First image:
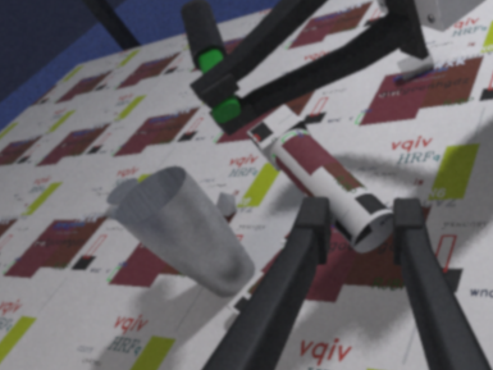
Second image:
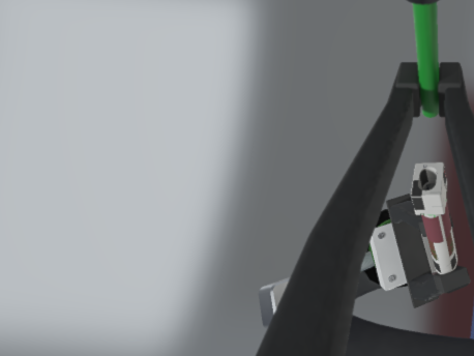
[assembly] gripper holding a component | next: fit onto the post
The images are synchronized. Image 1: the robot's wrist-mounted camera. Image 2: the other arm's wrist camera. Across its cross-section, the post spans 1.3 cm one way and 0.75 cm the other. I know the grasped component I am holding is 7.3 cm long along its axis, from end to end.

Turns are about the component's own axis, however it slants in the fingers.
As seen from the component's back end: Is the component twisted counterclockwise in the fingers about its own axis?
Yes

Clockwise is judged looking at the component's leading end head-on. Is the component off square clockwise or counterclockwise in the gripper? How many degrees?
Clockwise, 20°

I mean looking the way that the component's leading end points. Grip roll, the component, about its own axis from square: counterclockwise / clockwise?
Counterclockwise
